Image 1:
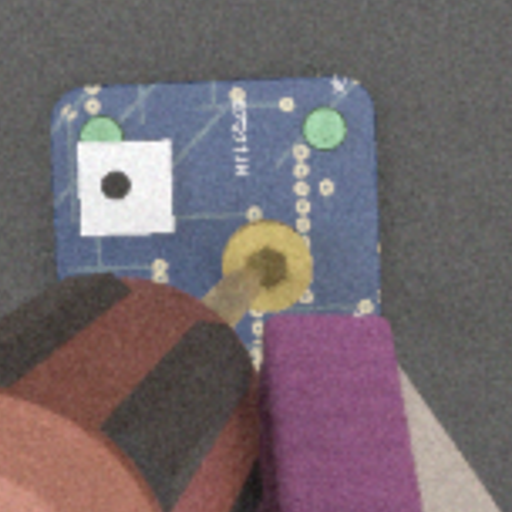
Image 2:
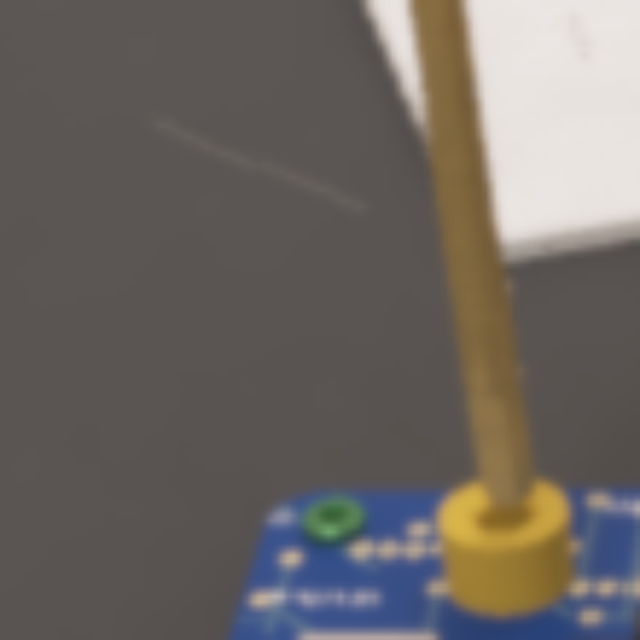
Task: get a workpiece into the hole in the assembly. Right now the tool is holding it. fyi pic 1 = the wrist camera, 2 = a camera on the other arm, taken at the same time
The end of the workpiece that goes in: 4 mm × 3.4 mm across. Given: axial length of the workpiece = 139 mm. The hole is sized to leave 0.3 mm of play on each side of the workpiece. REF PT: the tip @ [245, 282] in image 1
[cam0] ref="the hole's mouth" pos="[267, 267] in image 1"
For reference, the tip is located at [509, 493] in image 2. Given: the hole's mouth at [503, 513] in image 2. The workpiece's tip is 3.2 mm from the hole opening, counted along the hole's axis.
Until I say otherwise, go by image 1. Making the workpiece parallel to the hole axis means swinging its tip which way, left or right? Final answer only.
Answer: Left
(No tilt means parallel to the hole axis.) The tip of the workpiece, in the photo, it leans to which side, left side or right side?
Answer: right
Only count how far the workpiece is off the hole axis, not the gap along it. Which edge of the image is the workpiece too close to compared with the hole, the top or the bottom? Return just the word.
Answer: bottom
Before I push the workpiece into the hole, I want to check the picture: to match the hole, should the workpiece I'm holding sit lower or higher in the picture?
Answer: higher
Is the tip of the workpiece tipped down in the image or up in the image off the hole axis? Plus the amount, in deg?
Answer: 0°
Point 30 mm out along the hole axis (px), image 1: [275, 300]
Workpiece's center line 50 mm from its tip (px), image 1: [188, 347]
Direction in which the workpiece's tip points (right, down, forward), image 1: [0.12, -0.12, 0.99]
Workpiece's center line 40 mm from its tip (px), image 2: [439, 15]
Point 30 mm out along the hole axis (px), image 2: [460, 143]
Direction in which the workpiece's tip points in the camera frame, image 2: [0.07, 0.73, 0.68]
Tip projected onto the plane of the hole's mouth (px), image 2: [513, 531]
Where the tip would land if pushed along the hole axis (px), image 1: [245, 278]
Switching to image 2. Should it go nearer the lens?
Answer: No
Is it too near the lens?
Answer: Yes
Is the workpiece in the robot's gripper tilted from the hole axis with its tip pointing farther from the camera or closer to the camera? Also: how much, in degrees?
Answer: Farther, 6°
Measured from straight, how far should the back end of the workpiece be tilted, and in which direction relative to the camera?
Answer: 6°, away from the camera
